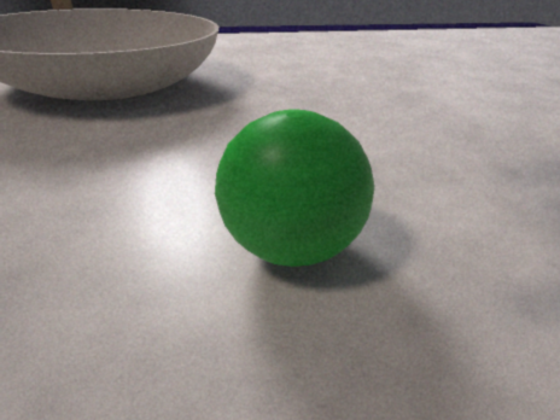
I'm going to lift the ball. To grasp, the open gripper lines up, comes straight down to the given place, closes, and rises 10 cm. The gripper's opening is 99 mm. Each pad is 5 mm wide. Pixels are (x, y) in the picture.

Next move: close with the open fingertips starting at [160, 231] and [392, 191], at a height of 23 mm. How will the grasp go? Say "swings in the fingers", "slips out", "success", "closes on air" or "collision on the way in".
success
